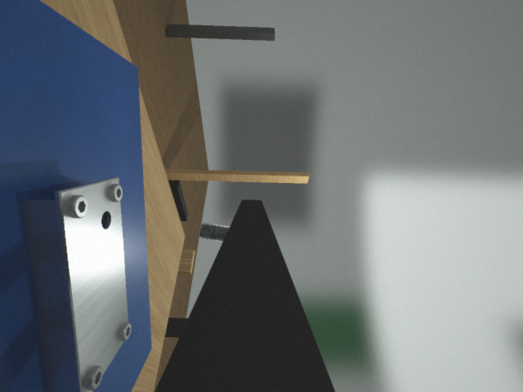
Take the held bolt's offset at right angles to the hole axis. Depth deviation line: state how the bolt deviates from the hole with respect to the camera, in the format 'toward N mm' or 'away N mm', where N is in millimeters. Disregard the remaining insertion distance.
away 2 mm
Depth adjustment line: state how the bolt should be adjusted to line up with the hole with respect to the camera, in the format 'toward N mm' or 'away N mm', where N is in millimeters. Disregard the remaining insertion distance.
toward 2 mm
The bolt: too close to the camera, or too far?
Too far
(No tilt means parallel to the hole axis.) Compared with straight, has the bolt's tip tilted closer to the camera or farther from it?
Farther from the camera.
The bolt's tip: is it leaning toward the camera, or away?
away
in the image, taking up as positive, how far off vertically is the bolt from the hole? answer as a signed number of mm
-3 mm
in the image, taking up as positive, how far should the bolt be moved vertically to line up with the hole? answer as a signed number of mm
+3 mm
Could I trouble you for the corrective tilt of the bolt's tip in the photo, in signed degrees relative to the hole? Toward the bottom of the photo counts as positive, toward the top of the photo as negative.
+8.0°
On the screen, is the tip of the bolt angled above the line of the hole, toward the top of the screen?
Yes
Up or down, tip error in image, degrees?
Up 8.0°
